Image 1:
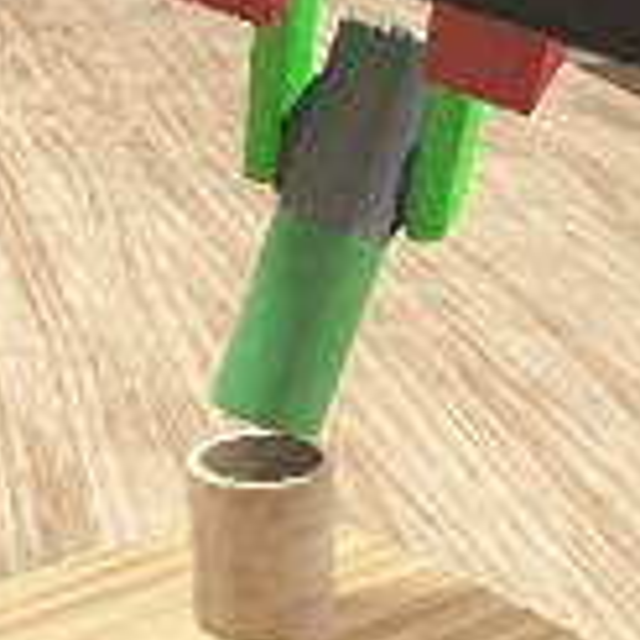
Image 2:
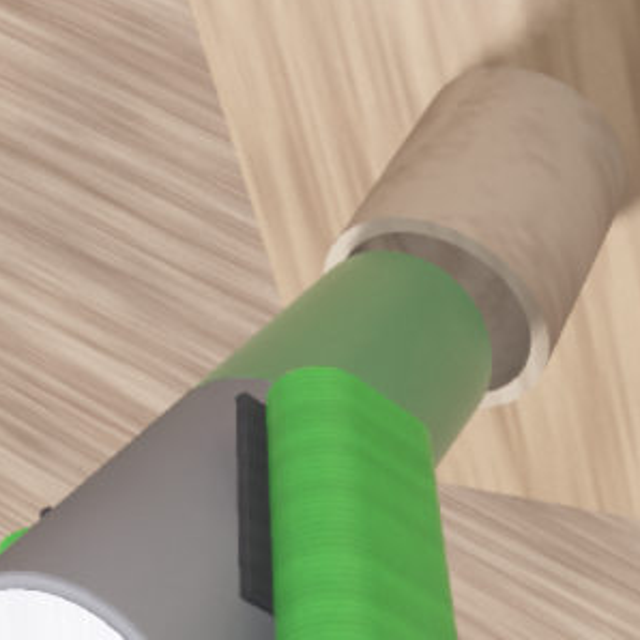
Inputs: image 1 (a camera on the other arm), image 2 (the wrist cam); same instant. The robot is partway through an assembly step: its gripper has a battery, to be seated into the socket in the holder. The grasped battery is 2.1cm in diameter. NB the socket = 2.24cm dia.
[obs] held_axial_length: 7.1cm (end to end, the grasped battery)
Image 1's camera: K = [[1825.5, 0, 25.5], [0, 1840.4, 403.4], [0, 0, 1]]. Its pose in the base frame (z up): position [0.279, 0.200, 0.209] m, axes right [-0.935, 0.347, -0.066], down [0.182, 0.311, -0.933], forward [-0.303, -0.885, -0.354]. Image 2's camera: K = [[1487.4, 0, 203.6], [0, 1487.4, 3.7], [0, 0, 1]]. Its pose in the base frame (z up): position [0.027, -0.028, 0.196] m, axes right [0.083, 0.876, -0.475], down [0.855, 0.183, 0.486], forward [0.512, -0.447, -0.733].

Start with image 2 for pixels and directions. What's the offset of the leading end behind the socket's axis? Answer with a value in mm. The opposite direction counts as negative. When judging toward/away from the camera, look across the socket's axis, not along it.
-0.8
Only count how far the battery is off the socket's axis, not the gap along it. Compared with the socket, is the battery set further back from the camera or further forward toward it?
Further forward
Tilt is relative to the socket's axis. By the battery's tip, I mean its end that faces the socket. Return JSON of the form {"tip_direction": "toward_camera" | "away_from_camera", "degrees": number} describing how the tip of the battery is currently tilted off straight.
{"tip_direction": "away_from_camera", "degrees": 21}
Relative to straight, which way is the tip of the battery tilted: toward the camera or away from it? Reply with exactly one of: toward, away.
away
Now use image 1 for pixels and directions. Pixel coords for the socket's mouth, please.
(261, 458)
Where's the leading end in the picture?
(263, 416)
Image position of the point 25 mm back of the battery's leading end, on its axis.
(311, 284)
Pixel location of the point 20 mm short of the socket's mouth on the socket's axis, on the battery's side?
(258, 352)
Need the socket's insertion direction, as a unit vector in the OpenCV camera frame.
[0.07, 0.93, 0.35]
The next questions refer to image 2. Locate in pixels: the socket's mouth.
(432, 315)
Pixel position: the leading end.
(395, 345)
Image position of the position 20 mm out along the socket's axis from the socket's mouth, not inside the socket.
(359, 443)
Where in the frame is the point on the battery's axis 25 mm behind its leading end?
(309, 441)
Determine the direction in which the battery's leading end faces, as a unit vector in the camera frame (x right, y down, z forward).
[0.43, -0.15, 0.89]
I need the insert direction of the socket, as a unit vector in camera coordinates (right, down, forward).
[0.48, -0.49, 0.73]
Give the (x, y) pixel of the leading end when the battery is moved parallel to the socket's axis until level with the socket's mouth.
(420, 302)
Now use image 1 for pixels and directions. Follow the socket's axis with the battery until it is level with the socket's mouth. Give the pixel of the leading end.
(264, 454)
